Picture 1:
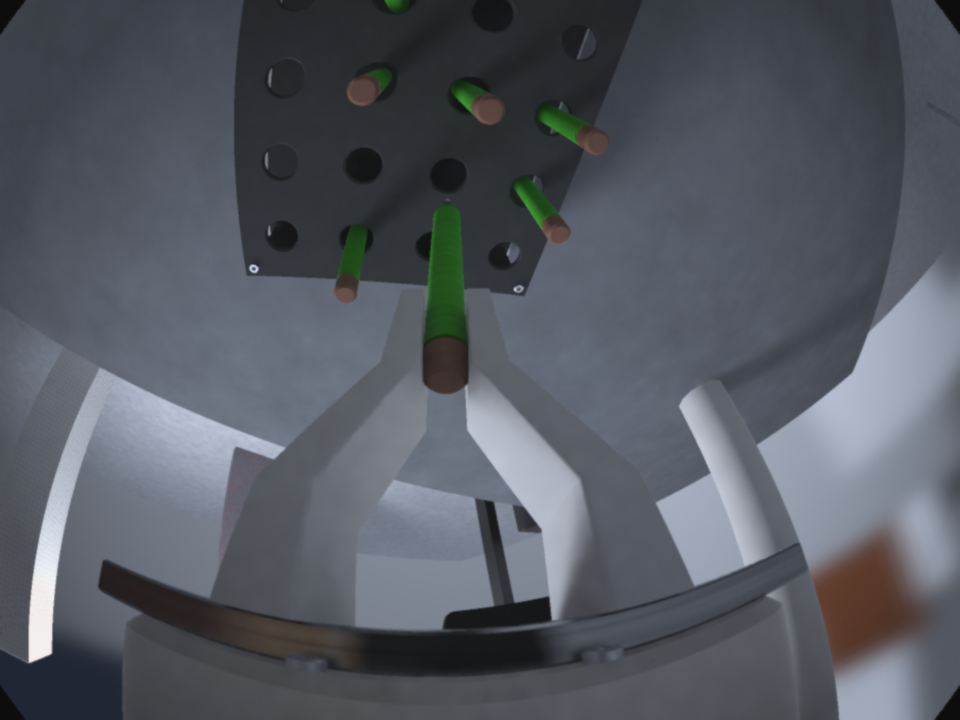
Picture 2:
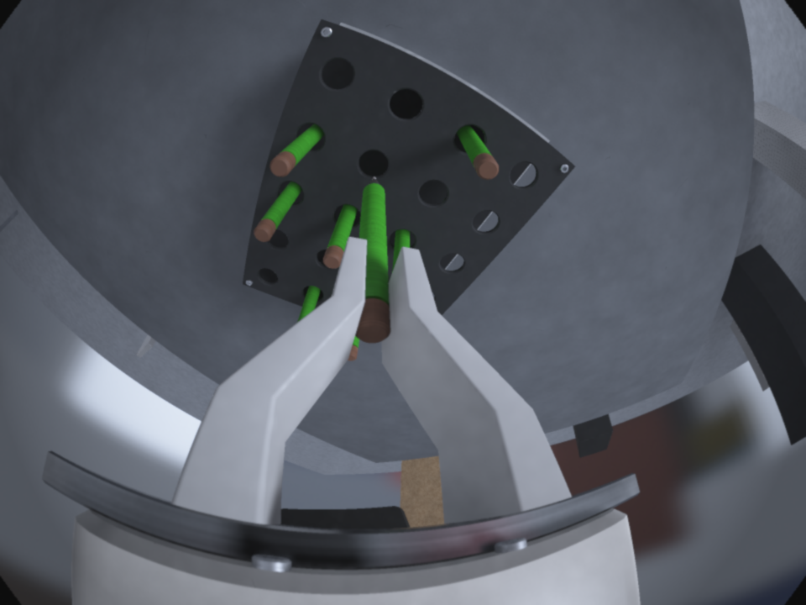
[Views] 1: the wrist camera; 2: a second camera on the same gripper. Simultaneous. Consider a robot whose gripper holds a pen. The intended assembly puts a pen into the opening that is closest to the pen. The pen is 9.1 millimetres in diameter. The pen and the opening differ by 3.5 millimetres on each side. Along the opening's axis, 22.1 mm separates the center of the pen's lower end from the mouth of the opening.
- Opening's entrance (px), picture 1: (449, 175)
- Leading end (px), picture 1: (447, 199)
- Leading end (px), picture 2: (374, 177)
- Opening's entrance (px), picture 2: (373, 164)
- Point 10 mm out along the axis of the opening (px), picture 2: (370, 171)
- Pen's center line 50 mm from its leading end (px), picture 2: (372, 240)
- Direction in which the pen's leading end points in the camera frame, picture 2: [-0.07, -0.74, 0.67]
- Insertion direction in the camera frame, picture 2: [0.03, -0.72, 0.69]
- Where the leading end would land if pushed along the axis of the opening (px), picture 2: (378, 161)
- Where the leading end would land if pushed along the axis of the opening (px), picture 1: (442, 180)
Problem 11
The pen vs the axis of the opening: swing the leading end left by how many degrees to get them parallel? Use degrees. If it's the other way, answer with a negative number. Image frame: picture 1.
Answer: 5
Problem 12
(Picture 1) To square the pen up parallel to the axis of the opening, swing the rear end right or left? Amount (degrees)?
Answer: Right, 5°
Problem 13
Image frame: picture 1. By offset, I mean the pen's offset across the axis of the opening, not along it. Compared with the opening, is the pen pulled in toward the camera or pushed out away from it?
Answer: Pushed out
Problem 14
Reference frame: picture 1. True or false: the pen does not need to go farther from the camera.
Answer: True
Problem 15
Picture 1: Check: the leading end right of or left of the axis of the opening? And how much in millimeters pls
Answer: Left, 3 mm
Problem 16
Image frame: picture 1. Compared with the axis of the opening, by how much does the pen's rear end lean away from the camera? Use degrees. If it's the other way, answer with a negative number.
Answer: -2
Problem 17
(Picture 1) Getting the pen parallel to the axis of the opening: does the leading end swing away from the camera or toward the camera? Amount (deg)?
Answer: Toward, 2°
